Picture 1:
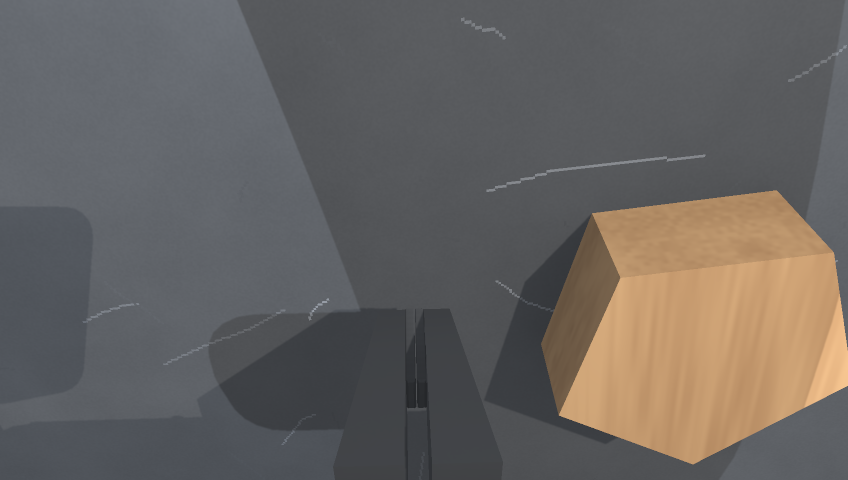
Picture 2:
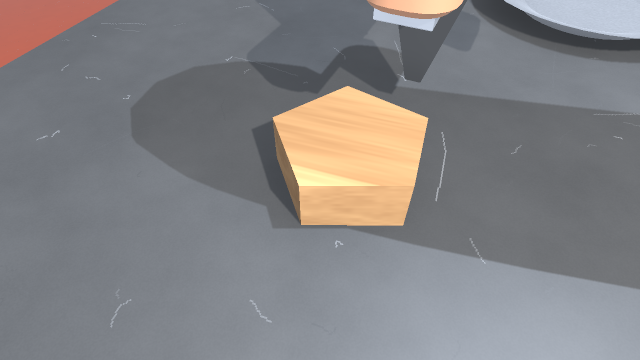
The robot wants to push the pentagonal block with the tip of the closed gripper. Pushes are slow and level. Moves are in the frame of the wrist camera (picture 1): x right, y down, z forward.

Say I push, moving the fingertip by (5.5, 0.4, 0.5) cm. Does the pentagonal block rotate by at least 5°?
No
